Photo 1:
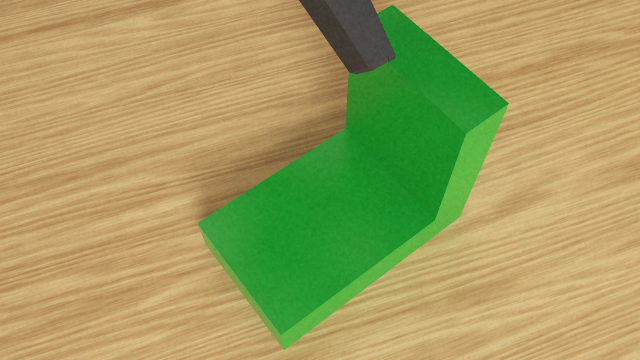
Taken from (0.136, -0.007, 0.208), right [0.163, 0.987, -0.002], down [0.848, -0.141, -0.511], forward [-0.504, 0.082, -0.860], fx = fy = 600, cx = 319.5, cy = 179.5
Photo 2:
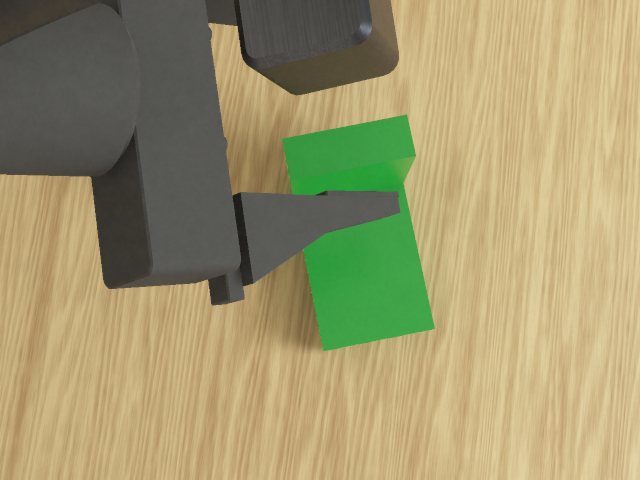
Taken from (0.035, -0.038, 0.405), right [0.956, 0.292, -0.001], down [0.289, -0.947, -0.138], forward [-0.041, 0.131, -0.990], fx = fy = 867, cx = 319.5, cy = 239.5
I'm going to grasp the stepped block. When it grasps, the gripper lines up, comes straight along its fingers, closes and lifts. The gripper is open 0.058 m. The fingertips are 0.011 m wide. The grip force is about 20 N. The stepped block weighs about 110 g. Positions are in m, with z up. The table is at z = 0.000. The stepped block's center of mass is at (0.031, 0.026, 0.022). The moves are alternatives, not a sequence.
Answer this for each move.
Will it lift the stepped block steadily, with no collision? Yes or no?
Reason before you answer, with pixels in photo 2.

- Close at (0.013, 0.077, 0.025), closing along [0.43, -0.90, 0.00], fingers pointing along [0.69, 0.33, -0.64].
Open fingertips: (339, 38) and (359, 161)
Their height above the table: 0.025 m
Way in: a finger hits the stepped block at (286, 155).
Answer: No

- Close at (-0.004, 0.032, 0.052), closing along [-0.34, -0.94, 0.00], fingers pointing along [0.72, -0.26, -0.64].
Open fingertips: (239, 223) and (323, 114)
Their height above the table: 0.052 m
Way in: clear.
The fingers overlap it by 0.009 m from their tips.
They meet a corner or a slope.
That's too steep for friction to hold.
Answer: No
